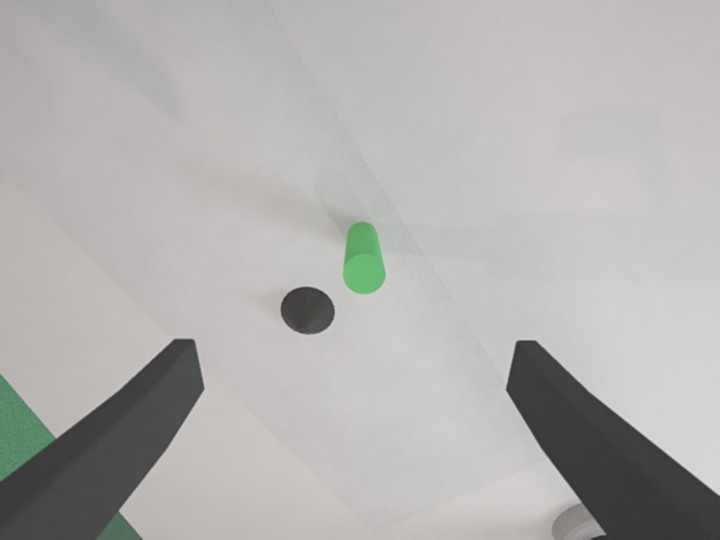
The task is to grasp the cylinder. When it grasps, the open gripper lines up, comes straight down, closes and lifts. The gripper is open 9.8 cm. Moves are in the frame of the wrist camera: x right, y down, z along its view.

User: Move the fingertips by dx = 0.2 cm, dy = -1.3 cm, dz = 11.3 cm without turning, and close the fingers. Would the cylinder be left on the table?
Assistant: Yes
